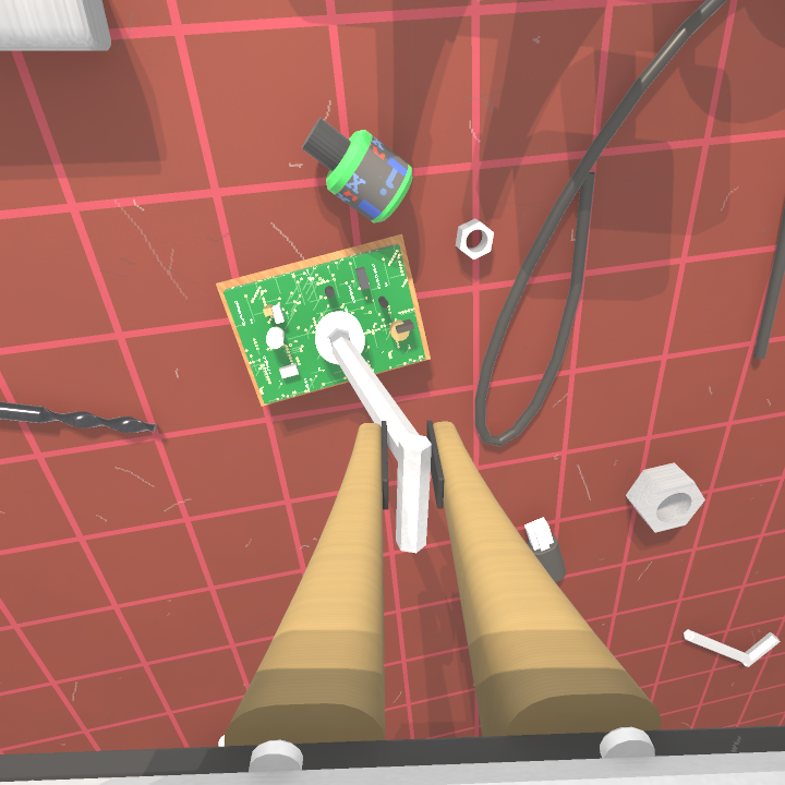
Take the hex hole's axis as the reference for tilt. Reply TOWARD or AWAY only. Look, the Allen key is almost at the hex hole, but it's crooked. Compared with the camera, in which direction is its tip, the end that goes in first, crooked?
TOWARD
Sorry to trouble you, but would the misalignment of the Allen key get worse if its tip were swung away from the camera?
No
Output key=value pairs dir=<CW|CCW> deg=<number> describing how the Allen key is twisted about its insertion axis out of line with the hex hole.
dir=CW deg=14
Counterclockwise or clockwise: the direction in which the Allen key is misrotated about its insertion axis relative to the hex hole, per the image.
clockwise
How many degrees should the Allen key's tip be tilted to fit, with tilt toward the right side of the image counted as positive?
9°
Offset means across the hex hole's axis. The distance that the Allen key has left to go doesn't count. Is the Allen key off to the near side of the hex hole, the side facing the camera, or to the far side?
far
